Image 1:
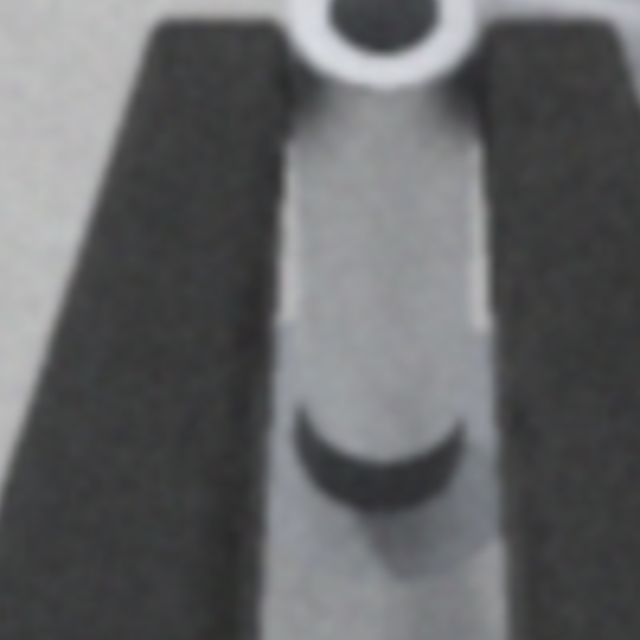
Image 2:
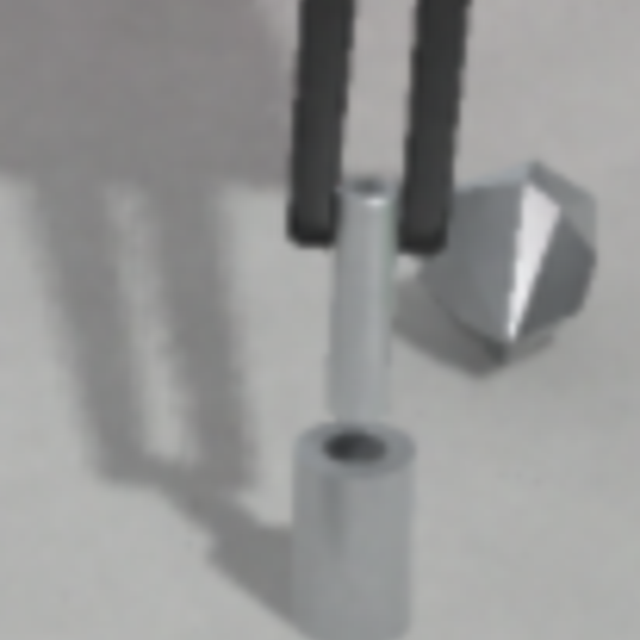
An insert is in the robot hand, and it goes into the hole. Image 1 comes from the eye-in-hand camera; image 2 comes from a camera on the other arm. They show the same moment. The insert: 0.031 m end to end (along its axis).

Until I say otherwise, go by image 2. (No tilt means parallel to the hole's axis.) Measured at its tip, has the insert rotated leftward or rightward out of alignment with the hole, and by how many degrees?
Leftward, 2.2°
